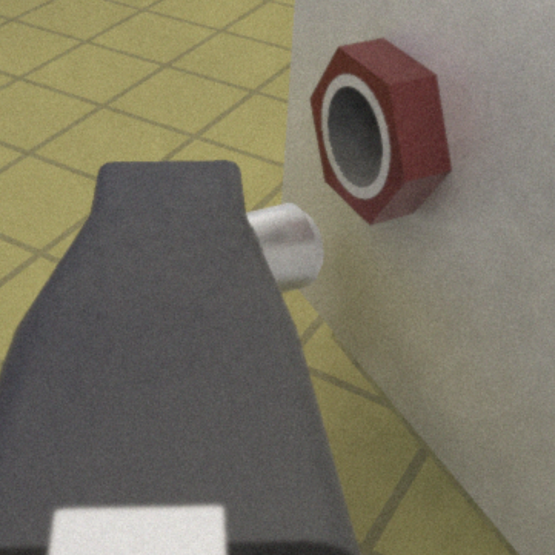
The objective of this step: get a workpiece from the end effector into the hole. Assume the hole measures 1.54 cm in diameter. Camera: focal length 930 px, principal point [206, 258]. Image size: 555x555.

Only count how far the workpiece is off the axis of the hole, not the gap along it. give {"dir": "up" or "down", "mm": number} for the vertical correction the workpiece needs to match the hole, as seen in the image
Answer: {"dir": "up", "mm": 14}

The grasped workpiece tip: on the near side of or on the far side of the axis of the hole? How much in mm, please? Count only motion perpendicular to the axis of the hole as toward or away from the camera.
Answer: 23 mm to the far side

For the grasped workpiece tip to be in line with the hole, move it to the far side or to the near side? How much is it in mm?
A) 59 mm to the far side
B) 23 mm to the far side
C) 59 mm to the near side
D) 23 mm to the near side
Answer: D

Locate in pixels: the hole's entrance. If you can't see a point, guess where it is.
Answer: [354, 137]

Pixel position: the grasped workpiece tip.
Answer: [308, 241]

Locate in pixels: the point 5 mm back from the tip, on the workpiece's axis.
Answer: [282, 248]

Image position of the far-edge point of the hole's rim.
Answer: [330, 145]

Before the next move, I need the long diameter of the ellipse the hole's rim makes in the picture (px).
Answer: 103

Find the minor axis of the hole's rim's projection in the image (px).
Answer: 52

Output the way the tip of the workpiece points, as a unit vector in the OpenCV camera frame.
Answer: [0.91, -0.23, 0.33]

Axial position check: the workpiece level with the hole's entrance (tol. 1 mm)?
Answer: yes

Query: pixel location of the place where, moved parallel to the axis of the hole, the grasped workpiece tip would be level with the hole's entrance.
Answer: [309, 241]

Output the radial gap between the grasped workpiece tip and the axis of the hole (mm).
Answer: 28

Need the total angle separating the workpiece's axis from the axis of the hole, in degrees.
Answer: 1
